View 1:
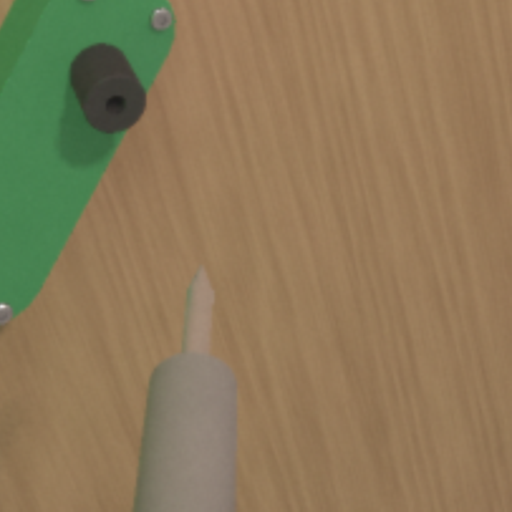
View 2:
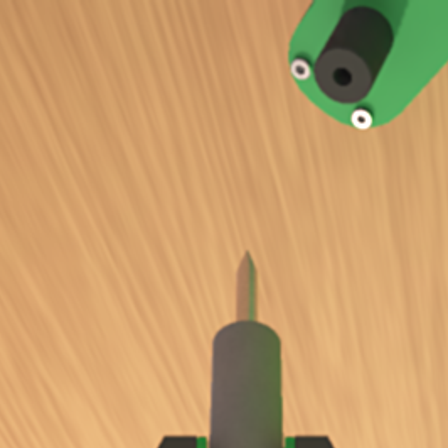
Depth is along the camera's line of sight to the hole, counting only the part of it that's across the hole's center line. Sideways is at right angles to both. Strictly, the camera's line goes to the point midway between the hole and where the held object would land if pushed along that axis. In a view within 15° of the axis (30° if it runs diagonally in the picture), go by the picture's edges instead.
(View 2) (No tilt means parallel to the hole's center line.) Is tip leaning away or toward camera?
away
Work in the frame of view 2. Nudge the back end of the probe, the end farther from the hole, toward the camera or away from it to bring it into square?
Away from it
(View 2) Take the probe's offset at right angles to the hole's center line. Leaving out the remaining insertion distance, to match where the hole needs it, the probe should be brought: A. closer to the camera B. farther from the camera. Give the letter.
A
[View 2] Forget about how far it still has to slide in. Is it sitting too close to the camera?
No
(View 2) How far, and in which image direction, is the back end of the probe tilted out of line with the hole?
18.3° to the right
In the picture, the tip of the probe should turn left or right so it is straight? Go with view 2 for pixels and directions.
right
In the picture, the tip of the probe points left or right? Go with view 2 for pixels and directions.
left
